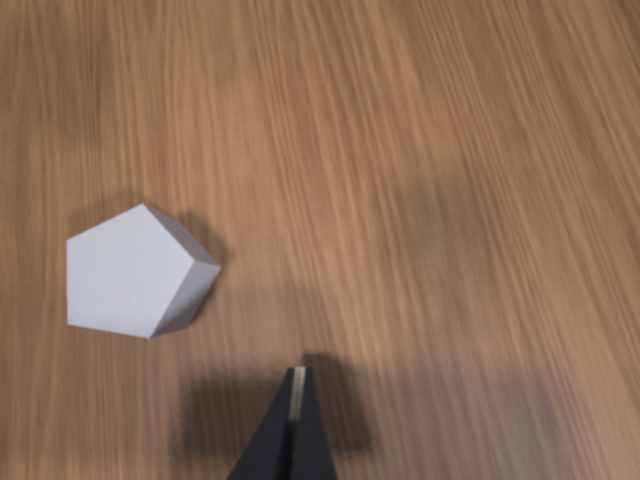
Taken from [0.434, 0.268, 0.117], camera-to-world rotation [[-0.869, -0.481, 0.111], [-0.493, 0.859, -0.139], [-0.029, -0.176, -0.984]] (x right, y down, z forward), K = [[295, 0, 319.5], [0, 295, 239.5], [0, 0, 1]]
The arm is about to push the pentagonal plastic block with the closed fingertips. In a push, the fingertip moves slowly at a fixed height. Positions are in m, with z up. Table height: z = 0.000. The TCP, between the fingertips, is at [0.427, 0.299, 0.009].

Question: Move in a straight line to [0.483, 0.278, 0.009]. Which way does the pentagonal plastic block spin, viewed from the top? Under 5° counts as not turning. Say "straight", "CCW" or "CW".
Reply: CCW
